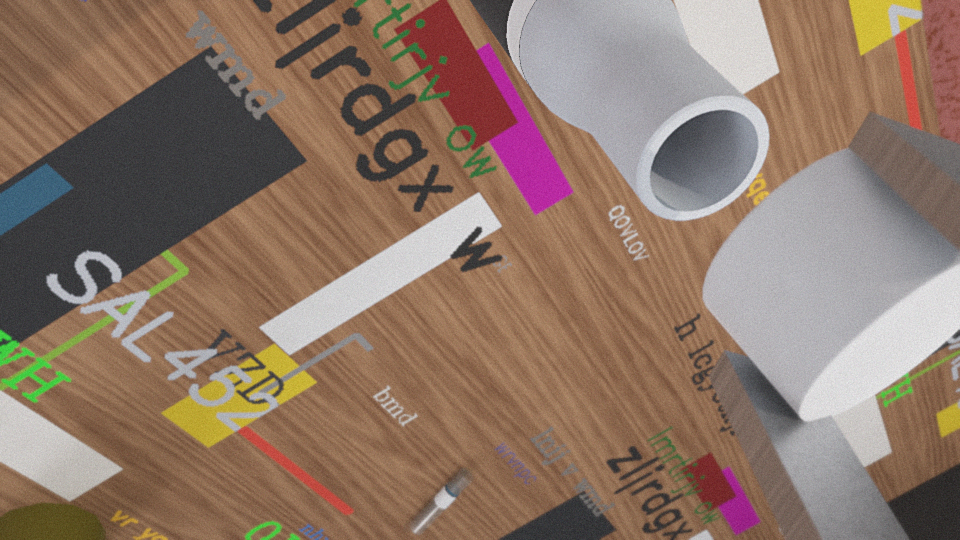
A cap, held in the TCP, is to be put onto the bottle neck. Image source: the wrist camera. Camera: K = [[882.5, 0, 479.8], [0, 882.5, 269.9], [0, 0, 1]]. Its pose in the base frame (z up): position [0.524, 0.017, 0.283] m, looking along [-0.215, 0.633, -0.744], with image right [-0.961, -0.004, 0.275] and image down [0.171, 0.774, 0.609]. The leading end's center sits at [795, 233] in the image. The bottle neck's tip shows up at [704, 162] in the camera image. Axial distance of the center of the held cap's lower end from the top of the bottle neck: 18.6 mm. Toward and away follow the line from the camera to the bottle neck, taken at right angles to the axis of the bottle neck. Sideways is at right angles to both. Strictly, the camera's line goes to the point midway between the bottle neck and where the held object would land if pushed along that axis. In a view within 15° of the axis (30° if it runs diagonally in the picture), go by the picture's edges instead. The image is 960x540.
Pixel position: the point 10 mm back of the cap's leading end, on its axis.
[863, 302]

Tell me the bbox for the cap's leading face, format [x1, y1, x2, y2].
[701, 143, 889, 311]

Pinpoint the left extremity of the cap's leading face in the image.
[708, 308]

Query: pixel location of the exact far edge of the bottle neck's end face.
[738, 198]

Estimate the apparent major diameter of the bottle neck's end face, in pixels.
149

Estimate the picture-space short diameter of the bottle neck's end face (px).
104

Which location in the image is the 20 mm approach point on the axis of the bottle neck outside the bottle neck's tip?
[793, 261]

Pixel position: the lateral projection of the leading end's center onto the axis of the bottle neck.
[786, 253]

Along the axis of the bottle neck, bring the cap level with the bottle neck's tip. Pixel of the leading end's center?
[711, 143]

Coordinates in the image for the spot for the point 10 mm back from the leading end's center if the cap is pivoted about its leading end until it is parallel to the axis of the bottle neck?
[852, 293]

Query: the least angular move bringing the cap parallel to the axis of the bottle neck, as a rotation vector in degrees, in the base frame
[12, 13, 0]

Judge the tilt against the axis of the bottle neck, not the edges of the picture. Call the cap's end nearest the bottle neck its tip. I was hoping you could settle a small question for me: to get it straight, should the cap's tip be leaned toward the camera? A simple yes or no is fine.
No

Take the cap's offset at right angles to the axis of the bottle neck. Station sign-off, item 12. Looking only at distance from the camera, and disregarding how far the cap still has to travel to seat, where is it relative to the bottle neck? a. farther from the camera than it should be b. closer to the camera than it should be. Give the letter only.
b

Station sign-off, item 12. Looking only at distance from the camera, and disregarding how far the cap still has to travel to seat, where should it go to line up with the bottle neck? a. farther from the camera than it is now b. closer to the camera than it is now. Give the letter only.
a

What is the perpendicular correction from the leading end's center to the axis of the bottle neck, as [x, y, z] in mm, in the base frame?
[0.4, 2.7, 0.0]

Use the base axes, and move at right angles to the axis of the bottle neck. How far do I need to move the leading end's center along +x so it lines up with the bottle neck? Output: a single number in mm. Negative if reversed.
0.4

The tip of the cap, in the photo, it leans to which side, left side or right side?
left

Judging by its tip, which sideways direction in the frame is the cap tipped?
Left

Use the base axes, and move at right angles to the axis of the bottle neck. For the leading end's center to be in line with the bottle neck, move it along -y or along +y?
+y
